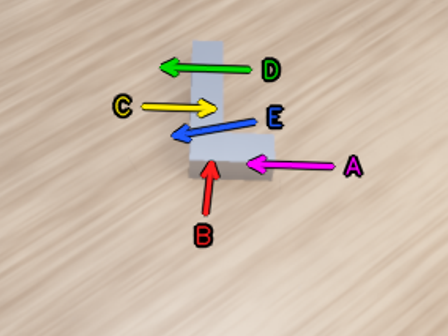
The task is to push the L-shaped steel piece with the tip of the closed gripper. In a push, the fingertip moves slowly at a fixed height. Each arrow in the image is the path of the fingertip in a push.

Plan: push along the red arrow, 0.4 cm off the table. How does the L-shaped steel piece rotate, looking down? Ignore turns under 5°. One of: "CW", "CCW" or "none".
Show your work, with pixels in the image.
The push goes from [205, 213] to [211, 163].
In the image, it goes mostly up.
The center of mass is at [216, 119]. Projected to the push's height, it's at [215, 125].
The push's line passes through the center of mass.
Pushing up, through the center of mass, slides it with almost no turn.
Answer: none
